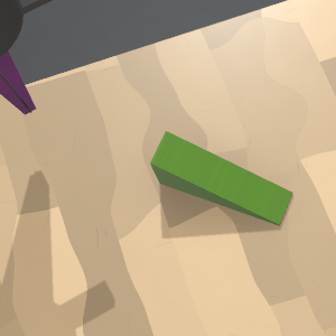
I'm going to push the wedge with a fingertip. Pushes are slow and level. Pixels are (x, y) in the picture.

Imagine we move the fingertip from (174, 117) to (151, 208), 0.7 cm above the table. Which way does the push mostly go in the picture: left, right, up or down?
down

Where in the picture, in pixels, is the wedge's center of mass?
(206, 175)

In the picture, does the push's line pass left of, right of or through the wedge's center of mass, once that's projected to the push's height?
Left of it

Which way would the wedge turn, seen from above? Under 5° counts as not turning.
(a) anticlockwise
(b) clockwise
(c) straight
a
